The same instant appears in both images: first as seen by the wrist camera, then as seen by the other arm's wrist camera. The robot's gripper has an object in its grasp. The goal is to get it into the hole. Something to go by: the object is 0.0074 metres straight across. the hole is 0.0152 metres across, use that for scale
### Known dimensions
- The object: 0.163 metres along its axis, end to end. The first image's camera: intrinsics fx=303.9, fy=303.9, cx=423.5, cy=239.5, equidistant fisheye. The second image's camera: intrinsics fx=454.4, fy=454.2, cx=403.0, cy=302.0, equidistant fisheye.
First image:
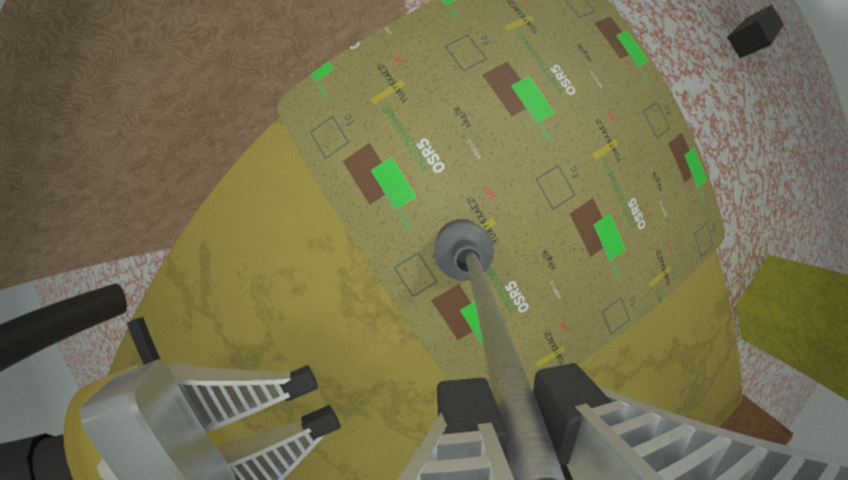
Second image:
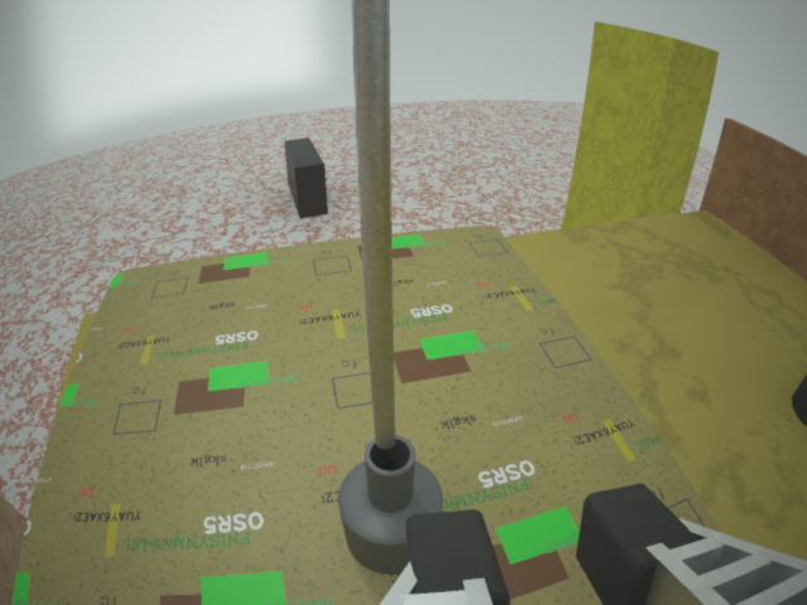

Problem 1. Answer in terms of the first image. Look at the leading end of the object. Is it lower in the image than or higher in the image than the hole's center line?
Higher

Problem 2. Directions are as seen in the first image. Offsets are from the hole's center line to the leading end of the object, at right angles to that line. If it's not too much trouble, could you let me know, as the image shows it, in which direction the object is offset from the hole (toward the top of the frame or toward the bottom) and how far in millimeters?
Toward the top of the frame, 2 mm

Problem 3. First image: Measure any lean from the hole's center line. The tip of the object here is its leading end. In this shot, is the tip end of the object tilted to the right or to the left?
It's tilted to the right.

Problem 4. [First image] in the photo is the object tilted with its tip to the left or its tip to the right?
right
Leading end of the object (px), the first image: (471, 258)
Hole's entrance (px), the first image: (468, 260)
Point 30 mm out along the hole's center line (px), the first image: (472, 271)
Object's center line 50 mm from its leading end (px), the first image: (477, 277)
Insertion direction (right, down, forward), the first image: [0.06, -0.12, 0.99]
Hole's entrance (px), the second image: (390, 453)
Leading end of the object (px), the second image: (385, 440)
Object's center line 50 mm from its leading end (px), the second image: (380, 344)
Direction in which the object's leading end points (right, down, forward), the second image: [0.00, 0.78, 0.63]
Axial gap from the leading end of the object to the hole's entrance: 5 mm
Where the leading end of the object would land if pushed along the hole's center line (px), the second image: (385, 448)
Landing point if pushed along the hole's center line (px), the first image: (470, 256)

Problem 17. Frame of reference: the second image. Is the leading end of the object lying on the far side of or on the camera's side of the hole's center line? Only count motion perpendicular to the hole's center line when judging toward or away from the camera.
Far side

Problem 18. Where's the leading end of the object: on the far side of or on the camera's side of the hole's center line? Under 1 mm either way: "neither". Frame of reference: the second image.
Far side

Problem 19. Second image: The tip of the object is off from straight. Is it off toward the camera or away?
away

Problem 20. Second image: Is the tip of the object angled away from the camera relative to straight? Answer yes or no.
yes
